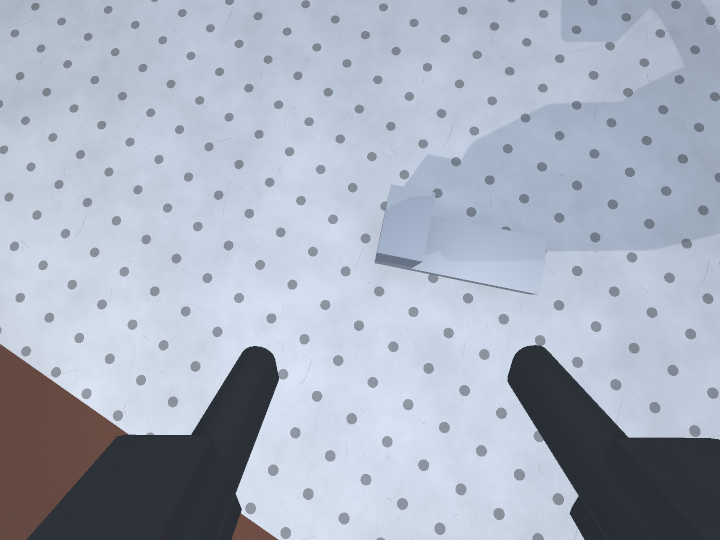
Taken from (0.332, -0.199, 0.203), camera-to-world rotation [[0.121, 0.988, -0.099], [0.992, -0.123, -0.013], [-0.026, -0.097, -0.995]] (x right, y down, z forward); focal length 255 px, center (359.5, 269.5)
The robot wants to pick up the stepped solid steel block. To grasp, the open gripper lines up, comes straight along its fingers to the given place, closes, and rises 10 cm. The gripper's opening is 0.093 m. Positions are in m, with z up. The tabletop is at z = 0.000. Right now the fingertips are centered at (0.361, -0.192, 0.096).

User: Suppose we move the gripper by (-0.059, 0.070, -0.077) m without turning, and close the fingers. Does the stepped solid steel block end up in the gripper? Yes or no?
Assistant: No

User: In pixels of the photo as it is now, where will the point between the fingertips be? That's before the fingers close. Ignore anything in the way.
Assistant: (466, 241)

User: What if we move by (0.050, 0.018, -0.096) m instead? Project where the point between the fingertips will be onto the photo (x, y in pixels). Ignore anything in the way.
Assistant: (412, 395)
